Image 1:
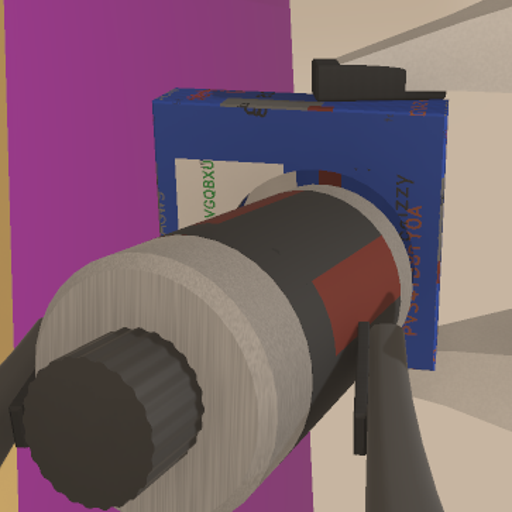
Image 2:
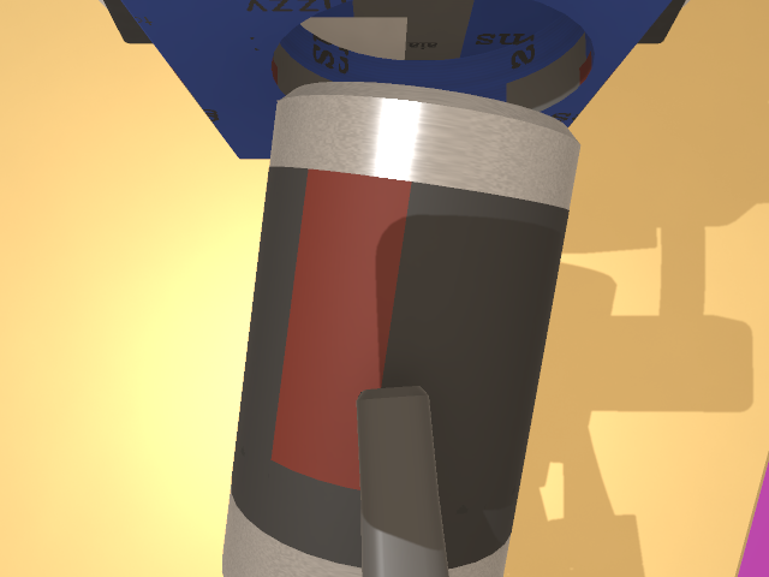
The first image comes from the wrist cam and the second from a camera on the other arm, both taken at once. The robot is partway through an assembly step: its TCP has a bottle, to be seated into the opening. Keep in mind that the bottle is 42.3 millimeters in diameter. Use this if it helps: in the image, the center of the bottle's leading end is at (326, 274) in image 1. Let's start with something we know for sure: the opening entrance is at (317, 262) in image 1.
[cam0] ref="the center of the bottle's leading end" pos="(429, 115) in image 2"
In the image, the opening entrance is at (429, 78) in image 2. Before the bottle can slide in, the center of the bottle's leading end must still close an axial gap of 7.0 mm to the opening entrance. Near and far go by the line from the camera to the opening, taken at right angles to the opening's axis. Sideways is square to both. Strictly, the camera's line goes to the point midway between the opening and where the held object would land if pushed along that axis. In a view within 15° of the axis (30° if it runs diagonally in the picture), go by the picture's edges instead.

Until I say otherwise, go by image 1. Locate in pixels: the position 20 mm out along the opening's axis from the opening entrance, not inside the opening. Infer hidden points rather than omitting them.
(300, 300)

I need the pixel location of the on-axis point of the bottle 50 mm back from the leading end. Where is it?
(212, 349)

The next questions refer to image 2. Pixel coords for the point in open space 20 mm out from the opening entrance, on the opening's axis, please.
(430, 211)

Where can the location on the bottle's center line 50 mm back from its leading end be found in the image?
(378, 452)

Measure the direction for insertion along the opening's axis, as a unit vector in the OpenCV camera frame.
[0.00, -0.99, 0.10]

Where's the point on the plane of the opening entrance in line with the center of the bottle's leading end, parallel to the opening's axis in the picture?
(428, 68)

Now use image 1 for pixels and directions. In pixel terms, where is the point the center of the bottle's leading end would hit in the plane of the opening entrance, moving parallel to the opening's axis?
(331, 261)

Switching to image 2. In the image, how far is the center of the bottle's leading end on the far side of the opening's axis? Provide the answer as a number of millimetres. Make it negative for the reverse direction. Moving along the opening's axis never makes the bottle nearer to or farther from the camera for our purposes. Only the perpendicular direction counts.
-3.4

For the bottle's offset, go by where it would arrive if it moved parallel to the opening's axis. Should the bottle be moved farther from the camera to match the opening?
Yes

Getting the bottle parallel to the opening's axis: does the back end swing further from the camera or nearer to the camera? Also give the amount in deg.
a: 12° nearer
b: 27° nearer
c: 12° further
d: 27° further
a

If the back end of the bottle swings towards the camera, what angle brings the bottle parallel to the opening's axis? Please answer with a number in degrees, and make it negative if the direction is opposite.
12
